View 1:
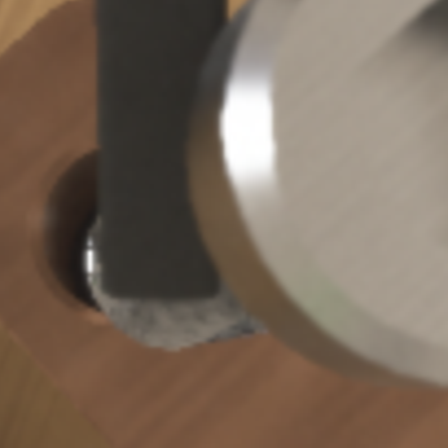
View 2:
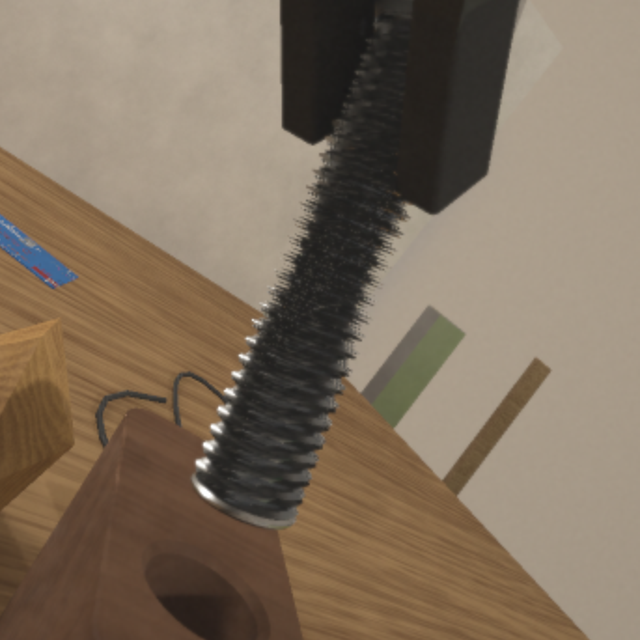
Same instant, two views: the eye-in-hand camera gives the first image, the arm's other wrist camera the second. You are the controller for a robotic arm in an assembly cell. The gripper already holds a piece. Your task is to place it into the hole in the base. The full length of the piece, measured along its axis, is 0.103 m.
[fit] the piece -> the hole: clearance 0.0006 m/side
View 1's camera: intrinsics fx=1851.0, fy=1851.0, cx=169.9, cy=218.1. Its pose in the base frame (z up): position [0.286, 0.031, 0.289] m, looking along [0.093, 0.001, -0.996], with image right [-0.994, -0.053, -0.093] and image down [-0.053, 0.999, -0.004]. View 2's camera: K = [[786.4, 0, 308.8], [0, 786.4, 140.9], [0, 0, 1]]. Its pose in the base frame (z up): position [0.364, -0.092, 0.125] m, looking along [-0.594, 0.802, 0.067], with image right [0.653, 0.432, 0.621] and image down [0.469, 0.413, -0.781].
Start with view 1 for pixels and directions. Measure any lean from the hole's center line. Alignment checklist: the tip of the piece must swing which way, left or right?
right
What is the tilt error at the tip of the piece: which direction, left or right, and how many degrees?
Left, 11°
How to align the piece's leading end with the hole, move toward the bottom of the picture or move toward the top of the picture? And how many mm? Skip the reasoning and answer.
Up, 4.9 mm
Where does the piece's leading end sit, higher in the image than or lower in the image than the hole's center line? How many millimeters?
Lower, 4.9 mm
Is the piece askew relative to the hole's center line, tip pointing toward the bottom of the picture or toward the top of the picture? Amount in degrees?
Down, 1 degree
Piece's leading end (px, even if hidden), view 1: (169,262)
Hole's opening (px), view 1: (128,228)
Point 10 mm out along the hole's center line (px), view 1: (125,221)
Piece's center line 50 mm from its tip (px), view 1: (274,217)
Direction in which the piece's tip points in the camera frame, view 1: [-0.18, 0.10, 0.98]
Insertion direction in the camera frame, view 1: [0.00, 0.08, 1.00]
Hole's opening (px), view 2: (206,592)
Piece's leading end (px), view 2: (241,502)
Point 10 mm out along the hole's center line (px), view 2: (239,538)
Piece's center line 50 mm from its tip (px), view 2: (347,229)
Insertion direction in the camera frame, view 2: [-0.53, 0.85, -0.05]
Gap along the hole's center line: 12.3 mm
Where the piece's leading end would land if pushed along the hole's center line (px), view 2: (203,565)
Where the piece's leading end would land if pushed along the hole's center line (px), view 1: (170,269)
